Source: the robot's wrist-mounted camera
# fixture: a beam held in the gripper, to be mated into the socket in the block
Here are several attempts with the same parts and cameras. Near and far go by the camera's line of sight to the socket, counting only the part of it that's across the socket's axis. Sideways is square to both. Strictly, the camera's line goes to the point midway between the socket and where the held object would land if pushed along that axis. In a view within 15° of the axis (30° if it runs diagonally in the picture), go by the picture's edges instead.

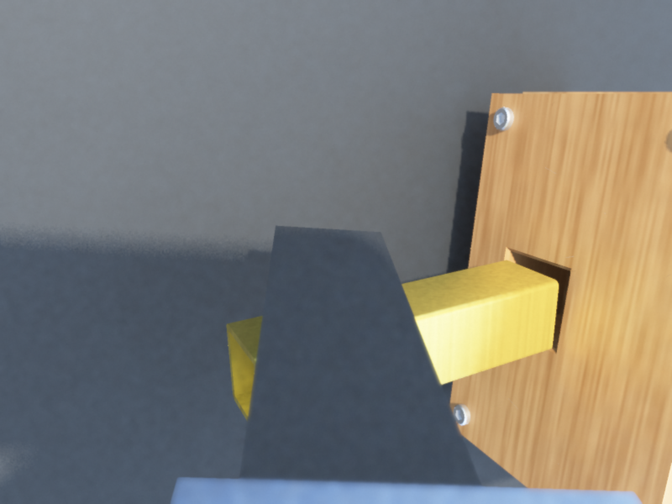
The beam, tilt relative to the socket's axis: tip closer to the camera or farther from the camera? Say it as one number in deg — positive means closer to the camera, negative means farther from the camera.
3
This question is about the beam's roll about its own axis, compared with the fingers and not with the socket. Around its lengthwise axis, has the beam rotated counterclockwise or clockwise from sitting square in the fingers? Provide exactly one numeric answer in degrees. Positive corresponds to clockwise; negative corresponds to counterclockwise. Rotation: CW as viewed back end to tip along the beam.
-4
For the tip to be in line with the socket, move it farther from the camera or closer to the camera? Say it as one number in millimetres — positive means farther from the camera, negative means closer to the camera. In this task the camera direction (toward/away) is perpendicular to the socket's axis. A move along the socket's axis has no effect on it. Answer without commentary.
1.8
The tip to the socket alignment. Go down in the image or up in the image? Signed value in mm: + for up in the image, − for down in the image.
1.0
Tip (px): (527, 303)
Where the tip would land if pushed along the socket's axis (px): (537, 302)

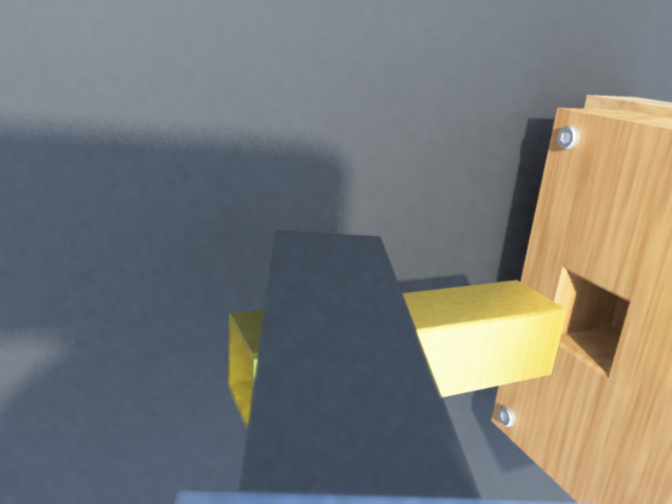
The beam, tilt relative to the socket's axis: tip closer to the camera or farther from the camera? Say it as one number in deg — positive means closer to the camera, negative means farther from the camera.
0
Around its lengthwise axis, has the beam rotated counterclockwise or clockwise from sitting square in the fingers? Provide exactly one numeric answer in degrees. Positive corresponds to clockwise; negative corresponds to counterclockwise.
0
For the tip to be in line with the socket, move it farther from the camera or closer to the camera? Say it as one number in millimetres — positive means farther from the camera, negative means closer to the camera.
-0.2
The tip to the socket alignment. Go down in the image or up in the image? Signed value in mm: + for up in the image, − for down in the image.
-0.6
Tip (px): (531, 326)
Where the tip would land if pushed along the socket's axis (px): (583, 317)

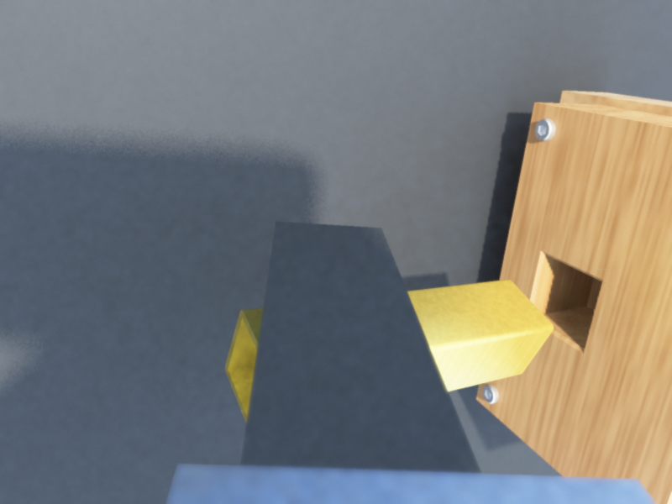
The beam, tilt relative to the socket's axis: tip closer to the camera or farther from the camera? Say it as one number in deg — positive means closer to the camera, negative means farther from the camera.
-6
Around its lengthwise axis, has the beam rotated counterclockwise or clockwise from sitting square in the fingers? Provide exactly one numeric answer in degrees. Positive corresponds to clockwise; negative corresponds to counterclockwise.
19
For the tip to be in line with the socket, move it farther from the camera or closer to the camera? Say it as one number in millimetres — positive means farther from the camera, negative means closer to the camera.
1.6
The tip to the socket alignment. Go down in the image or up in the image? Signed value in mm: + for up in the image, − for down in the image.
3.9
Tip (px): (513, 326)
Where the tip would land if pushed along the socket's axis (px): (571, 316)

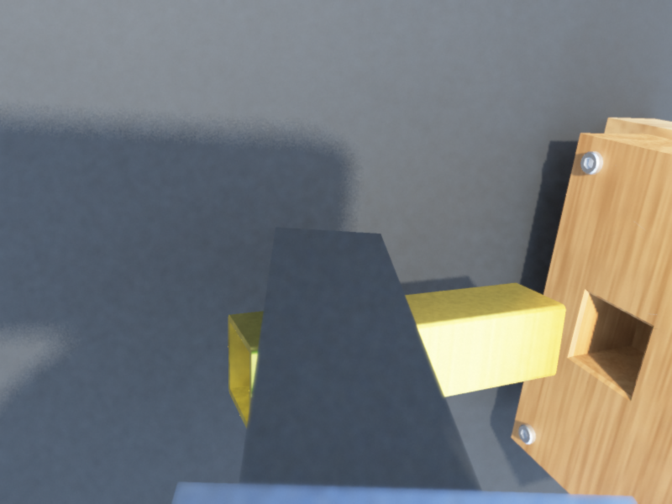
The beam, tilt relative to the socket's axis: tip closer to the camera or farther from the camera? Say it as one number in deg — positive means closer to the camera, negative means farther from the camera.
0
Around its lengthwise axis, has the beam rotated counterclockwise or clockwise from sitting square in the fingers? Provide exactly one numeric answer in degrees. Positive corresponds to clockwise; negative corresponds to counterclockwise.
-6
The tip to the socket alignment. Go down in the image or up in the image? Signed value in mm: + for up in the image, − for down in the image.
-5.7
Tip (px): (533, 327)
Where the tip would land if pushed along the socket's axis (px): (605, 316)

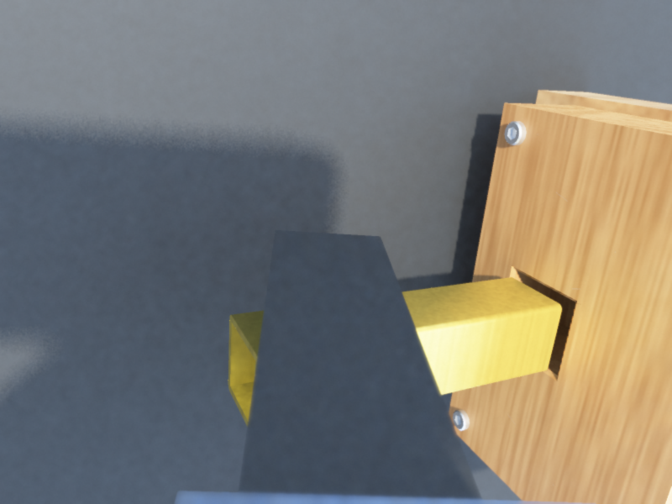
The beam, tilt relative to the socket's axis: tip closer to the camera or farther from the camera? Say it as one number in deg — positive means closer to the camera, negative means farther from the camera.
0
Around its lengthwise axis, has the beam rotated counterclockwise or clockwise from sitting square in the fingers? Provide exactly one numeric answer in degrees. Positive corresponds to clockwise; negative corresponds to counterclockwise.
0
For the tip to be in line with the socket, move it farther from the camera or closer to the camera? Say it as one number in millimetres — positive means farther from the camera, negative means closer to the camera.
0.0
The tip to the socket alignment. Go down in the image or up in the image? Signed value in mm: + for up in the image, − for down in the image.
0.0
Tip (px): (527, 322)
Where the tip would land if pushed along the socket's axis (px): (533, 321)

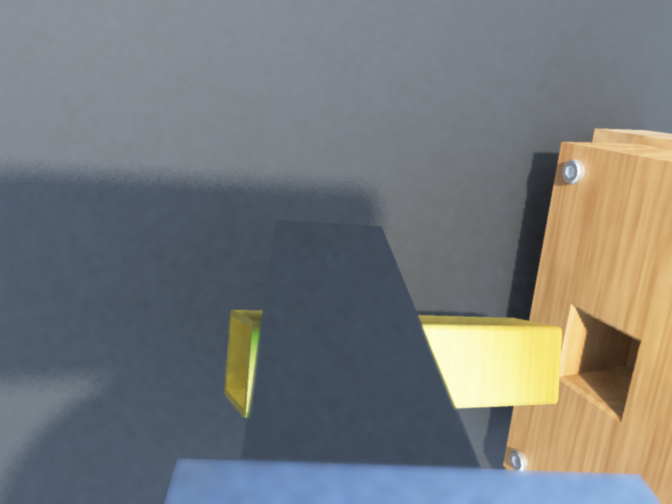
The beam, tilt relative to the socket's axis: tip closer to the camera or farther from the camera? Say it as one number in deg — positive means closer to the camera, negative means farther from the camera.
-3
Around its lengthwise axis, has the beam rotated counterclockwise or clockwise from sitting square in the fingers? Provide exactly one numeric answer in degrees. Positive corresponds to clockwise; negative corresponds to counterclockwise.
-20
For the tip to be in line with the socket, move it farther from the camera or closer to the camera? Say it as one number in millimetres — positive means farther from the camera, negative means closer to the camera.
-3.5
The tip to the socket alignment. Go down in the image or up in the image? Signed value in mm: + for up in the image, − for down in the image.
-2.3
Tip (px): (532, 358)
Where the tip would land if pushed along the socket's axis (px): (579, 351)

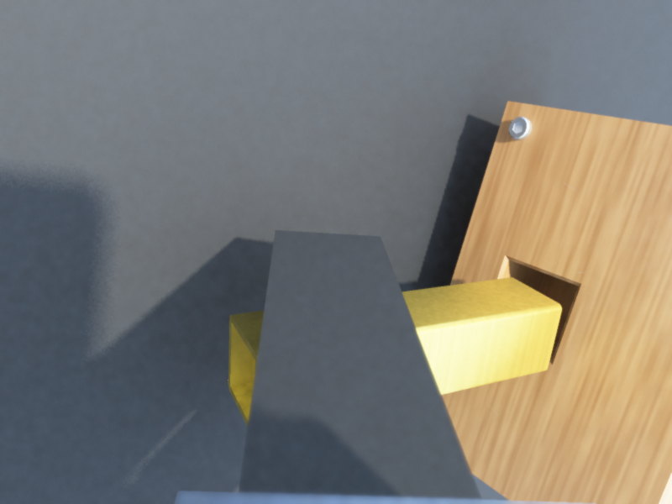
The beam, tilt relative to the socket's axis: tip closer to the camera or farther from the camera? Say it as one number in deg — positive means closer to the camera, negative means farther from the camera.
19
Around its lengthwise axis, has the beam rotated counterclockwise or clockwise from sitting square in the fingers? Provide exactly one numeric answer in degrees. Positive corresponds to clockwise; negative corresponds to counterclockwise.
0
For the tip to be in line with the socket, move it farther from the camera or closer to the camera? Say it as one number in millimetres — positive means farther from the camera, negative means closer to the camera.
1.7
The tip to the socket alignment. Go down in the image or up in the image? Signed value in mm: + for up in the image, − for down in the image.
3.1
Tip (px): (527, 322)
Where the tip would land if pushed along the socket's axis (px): (536, 322)

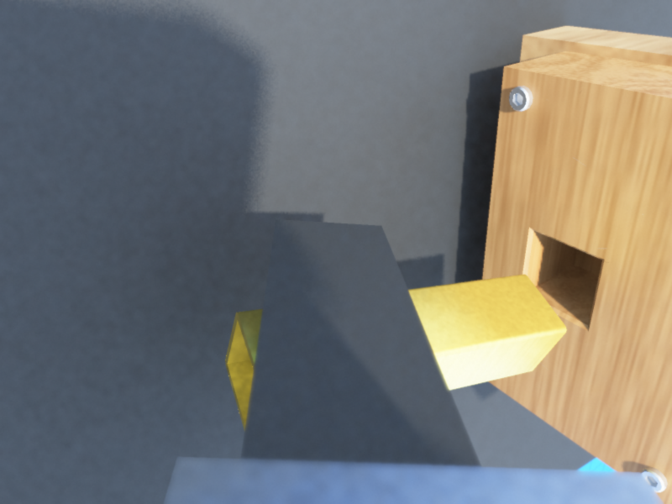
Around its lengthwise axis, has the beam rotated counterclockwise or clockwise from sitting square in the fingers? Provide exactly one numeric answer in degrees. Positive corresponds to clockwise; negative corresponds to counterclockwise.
25
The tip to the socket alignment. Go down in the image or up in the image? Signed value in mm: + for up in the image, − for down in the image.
4.7
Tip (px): (527, 322)
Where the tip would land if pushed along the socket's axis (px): (564, 300)
